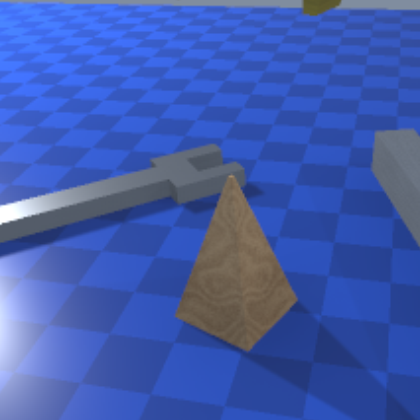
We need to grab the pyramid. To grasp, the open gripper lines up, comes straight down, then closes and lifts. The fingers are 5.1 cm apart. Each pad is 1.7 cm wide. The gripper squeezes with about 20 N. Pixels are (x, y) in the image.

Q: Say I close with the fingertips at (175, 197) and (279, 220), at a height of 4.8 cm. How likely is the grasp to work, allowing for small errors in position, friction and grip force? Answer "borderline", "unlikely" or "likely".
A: likely
